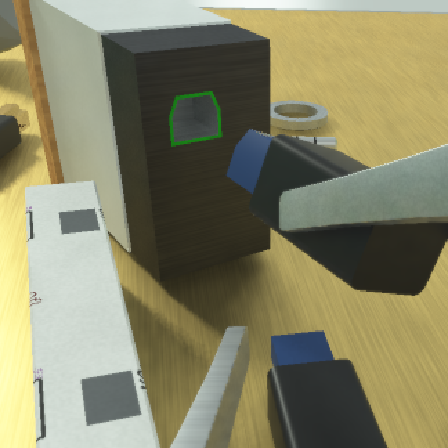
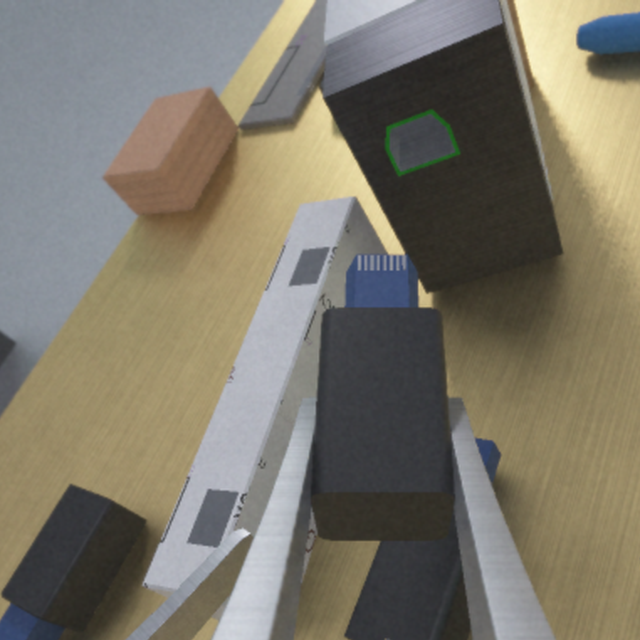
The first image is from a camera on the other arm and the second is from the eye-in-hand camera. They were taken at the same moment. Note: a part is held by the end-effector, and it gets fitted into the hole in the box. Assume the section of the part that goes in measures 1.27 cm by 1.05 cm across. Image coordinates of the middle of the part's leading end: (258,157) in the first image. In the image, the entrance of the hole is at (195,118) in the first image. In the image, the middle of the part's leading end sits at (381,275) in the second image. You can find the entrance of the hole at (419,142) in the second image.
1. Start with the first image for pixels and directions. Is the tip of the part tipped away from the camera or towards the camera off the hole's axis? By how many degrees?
0.0°

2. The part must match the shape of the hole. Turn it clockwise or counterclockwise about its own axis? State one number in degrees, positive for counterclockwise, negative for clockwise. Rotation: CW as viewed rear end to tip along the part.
22.8

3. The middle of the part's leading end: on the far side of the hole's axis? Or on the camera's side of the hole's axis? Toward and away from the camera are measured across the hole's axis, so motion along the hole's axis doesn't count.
Camera's side

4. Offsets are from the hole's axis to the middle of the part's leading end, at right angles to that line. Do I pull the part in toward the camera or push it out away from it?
Push it out away from the camera, 8.5 mm.
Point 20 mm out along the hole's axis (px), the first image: (234,142)
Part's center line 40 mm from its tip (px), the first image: (379,233)
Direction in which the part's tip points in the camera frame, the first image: [-0.61, -0.50, 0.62]
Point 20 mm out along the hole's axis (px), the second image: (422,203)
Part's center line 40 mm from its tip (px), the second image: (382,474)
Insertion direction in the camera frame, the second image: [0.00, -0.83, 0.56]
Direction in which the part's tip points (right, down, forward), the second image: [0.00, -0.83, 0.56]
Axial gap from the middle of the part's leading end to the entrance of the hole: 41.9 mm
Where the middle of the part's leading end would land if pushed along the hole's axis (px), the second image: (381,133)
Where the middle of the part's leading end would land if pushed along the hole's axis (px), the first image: (169,101)
